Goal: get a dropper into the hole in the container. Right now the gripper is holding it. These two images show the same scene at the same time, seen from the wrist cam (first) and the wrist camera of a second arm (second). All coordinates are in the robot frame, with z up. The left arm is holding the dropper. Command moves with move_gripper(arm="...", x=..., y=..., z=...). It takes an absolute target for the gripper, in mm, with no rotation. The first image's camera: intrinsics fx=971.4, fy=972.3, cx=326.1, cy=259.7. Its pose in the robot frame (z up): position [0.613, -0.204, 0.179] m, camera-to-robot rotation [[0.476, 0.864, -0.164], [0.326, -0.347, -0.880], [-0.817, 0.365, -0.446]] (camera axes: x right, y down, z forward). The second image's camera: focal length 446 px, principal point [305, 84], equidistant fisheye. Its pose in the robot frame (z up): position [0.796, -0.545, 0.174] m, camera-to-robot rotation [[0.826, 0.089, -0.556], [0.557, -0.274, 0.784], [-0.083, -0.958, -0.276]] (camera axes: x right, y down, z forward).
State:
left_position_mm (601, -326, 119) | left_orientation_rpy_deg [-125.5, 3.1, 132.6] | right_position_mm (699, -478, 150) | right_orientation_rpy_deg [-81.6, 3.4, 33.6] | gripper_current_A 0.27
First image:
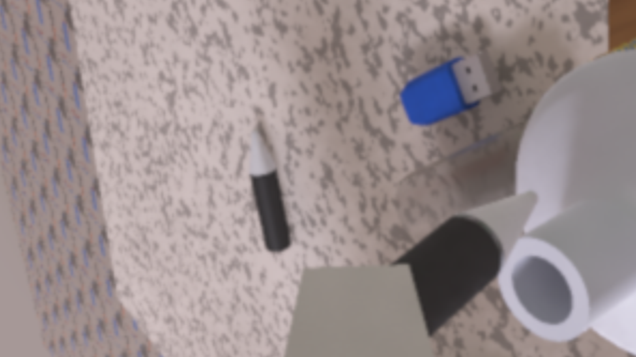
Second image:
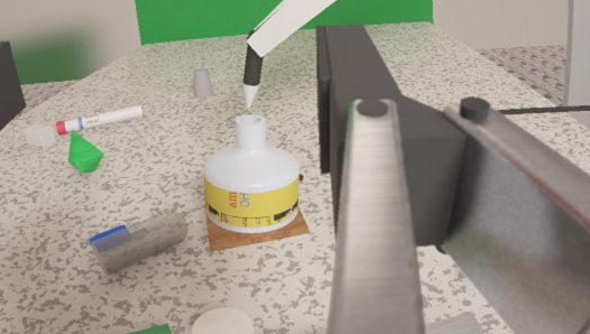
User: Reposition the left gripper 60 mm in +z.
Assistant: move_gripper(arm="left", x=601, y=-326, z=179)
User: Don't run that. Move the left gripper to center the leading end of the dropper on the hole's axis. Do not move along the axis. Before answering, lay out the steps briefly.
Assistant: Now at (601, -326, 119)
Move by (14, -14, 0)
x: 601 + 14 = 615
y: -326 - 14 = -340
z: 119 + 0 = 119
Answer: move_gripper(arm="left", x=615, y=-340, z=119)
